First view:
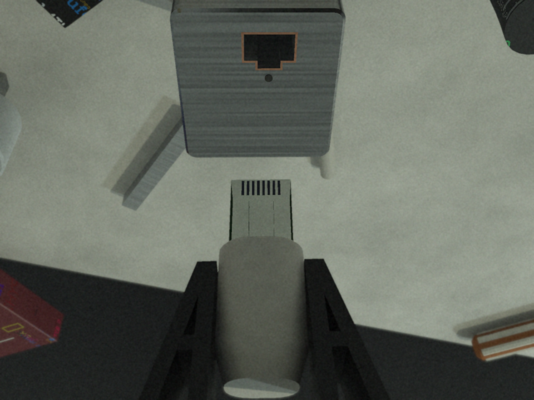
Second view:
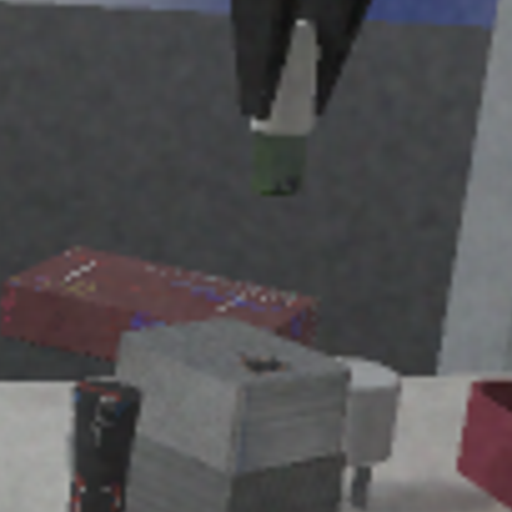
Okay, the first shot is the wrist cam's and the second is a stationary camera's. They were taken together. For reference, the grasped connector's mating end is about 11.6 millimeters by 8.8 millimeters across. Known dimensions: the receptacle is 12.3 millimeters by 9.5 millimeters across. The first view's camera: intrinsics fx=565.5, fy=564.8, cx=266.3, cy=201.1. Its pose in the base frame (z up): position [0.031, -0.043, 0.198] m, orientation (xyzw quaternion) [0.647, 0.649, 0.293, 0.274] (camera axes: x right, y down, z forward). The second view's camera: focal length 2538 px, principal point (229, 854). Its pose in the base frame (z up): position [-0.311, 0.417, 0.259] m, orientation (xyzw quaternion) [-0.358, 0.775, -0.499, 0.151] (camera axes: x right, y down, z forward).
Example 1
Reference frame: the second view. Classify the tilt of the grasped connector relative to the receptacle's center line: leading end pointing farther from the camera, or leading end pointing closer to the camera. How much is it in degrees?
4° closer
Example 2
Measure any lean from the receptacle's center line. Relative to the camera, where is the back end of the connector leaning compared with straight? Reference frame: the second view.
Away from the camera
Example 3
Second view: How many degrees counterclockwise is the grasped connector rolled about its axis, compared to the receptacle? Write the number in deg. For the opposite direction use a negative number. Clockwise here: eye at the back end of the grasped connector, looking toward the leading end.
+1
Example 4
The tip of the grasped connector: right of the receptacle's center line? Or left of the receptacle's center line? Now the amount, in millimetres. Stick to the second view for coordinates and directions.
3.0 mm left
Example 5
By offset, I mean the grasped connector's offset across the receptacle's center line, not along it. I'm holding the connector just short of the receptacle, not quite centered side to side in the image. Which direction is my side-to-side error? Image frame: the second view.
Leftward.
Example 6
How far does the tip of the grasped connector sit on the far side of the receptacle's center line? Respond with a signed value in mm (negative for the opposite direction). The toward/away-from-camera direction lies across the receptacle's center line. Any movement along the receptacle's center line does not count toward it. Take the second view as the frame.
+6.2
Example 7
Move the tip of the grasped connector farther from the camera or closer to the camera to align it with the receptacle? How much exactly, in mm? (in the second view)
6.2 mm closer
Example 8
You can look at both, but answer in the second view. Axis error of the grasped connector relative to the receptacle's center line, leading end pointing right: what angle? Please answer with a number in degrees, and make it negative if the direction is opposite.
+4
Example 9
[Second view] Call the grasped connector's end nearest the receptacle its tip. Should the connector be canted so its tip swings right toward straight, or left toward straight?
Left
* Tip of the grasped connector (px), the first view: (261, 189)
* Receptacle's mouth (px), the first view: (269, 47)
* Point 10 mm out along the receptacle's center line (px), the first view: (270, 71)
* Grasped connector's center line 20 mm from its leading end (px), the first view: (261, 277)
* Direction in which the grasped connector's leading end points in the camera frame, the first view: [-0.01, -0.80, 0.60]
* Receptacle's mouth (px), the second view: (266, 366)
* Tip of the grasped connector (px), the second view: (277, 193)
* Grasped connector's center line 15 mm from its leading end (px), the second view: (281, 129)
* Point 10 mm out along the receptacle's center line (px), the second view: (271, 327)
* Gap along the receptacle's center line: 41.3 mm
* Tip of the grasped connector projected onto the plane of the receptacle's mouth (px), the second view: (255, 357)
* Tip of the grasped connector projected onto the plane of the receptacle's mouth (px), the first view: (258, 70)
